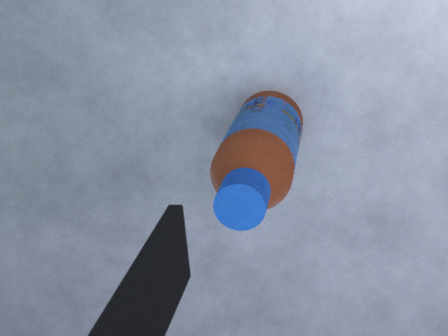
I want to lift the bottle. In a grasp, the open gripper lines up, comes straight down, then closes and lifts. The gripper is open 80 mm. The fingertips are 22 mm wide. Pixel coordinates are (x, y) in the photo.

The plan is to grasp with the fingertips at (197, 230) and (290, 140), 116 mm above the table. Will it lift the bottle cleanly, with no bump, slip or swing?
Yes.
